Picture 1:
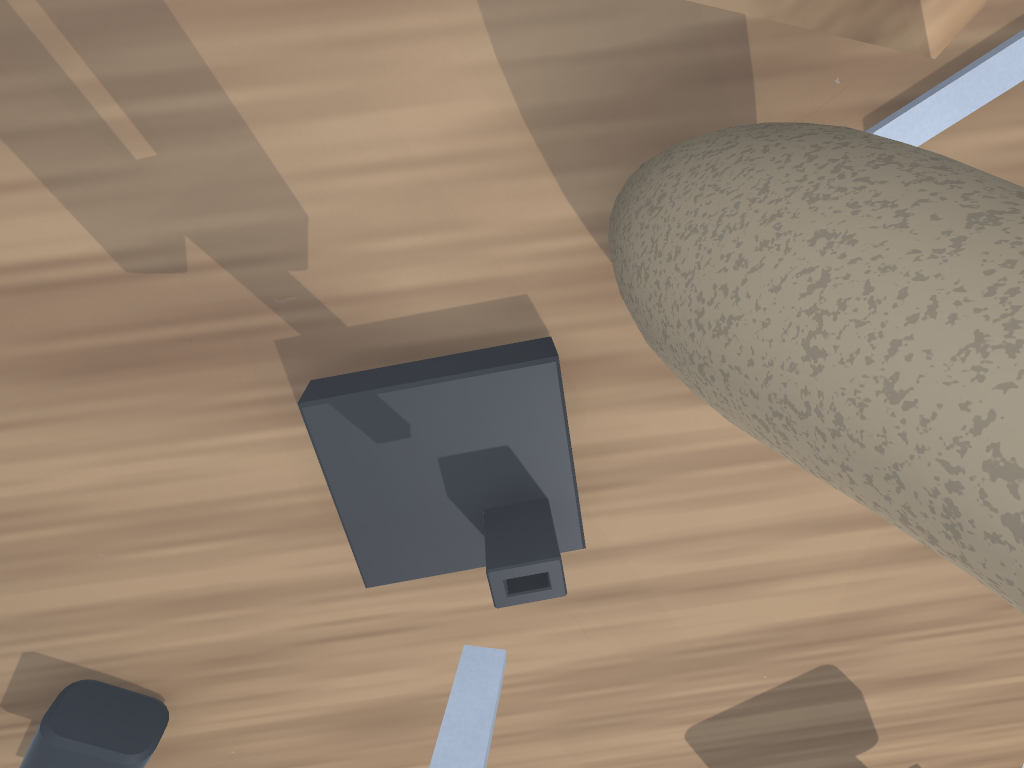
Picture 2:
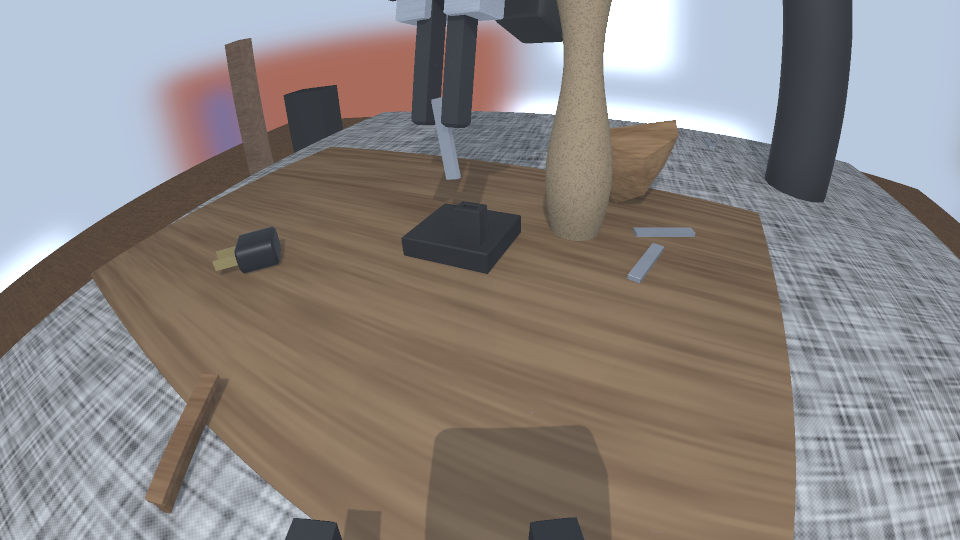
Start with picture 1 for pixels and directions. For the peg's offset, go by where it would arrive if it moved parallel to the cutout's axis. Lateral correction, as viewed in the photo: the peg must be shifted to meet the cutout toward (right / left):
Right
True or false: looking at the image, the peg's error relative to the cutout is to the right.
False
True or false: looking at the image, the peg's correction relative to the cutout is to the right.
True
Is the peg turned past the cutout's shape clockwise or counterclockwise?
clockwise
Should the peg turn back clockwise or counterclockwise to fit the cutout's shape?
counterclockwise
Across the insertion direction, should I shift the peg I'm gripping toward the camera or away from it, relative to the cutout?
I should shift it toward the camera.
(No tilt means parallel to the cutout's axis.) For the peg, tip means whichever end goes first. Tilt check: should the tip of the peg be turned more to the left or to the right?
left
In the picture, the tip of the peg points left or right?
right
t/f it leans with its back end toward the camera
true
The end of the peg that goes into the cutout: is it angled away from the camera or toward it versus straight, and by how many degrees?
Away from the camera, 5°
